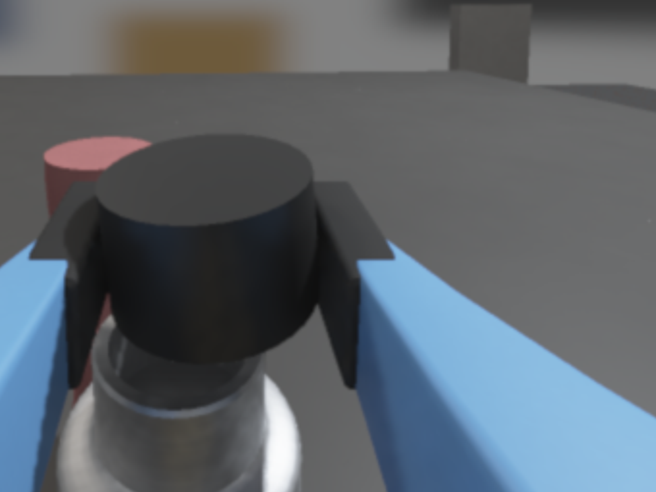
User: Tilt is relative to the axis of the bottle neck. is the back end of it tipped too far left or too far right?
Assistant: left
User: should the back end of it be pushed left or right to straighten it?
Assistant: right
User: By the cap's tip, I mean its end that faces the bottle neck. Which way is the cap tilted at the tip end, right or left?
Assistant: Right
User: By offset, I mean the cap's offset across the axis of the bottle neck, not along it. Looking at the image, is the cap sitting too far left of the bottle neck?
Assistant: No
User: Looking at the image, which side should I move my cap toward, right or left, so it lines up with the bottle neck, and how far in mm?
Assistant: Left, 4.4 mm
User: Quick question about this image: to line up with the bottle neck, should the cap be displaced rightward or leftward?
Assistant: It should be displaced leftward.
